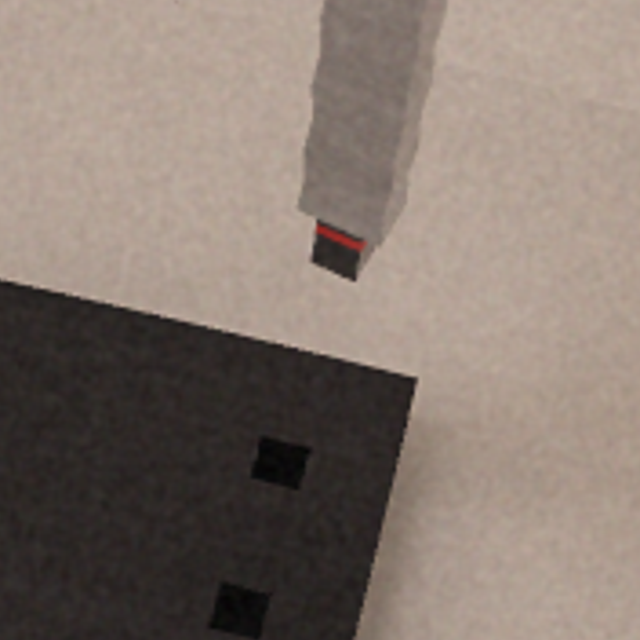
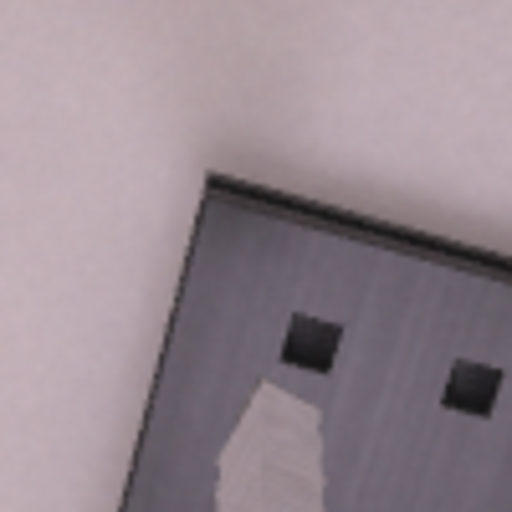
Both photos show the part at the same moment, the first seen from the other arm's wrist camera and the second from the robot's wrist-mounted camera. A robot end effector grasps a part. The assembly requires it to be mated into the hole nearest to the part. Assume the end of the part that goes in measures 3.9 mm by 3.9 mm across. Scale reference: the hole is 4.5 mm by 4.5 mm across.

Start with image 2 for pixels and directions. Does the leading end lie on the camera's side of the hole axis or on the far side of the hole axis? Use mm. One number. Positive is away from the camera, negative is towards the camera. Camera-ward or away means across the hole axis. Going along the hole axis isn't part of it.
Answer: -3.3
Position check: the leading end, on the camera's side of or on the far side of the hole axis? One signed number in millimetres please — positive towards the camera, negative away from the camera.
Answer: 3.3
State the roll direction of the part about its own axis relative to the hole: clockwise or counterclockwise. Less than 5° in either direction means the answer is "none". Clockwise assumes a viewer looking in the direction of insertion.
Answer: Clockwise
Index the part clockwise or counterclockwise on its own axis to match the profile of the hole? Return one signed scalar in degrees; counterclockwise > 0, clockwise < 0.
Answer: 13
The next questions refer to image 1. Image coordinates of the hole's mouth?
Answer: [280, 462]
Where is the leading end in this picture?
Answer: [343, 256]
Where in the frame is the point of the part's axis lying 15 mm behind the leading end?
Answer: [363, 137]
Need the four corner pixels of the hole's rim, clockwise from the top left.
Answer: [262, 435], [309, 447], [298, 488], [250, 476]
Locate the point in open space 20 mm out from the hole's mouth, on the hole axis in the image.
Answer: [298, 341]
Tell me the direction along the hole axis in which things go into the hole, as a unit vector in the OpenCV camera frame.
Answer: [-0.03, 0.40, 0.92]
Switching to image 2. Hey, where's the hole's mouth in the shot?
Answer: [311, 344]
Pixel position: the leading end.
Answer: [269, 406]
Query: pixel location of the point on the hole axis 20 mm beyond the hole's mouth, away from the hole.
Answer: [314, 417]
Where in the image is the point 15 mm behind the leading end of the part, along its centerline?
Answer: [268, 474]
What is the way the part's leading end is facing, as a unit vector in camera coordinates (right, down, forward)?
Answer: [0.01, -0.48, 0.88]
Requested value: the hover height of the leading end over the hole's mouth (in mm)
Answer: 26.9
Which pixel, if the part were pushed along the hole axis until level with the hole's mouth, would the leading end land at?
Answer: [270, 309]
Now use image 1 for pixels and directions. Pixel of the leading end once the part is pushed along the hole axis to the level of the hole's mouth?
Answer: [314, 427]
